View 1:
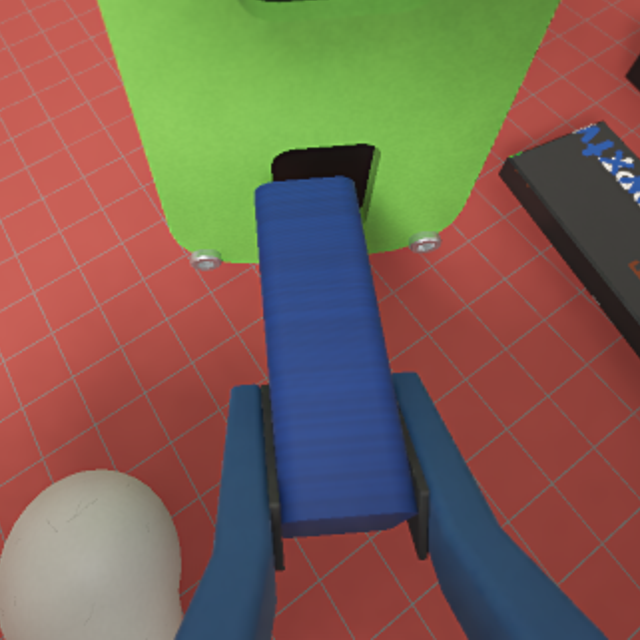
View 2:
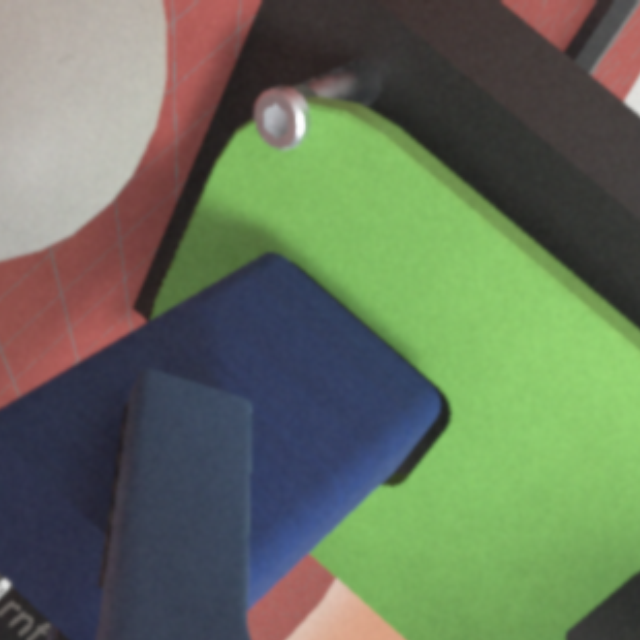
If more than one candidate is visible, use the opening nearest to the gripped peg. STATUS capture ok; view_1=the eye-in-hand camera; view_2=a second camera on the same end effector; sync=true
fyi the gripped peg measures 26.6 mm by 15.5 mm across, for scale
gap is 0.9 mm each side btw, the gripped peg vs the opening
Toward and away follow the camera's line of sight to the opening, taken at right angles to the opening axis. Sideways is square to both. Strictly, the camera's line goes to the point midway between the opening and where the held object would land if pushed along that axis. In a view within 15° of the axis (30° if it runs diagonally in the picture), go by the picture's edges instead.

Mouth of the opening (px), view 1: [322, 194]
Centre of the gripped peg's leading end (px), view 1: [302, 222]
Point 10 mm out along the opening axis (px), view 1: [331, 247]
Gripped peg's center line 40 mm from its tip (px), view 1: [338, 493]
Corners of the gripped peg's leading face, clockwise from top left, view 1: [252, 183], [356, 175], [342, 253], [258, 260]
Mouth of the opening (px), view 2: [336, 376]
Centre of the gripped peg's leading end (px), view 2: [326, 367]
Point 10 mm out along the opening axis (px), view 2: [290, 412]
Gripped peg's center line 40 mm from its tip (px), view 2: [91, 546]
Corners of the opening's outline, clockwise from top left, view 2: [276, 245], [463, 408], [391, 498], [222, 348]
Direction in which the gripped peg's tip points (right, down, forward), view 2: [0.54, -0.50, 0.67]
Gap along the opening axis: 5 mm
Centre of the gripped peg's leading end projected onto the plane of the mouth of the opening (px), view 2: [348, 351]
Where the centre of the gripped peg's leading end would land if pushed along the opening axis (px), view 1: [299, 197]
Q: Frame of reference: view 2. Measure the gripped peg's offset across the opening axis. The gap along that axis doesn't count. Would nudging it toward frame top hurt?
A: Yes
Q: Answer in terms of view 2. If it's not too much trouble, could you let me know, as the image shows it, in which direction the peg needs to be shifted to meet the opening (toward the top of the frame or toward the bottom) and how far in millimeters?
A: Toward the bottom of the frame, 1 mm
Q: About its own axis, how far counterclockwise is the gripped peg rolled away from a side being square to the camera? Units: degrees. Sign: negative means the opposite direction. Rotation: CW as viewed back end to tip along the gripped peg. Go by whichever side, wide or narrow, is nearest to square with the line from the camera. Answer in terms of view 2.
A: 16
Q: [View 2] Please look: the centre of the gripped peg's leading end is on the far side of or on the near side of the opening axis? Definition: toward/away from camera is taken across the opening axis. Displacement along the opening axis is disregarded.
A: Near side
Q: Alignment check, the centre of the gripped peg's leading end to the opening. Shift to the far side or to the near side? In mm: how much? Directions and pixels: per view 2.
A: Far side, 4 mm
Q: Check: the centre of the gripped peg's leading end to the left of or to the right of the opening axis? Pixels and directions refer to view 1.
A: Left
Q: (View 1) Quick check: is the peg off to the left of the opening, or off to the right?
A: It's off to the left.
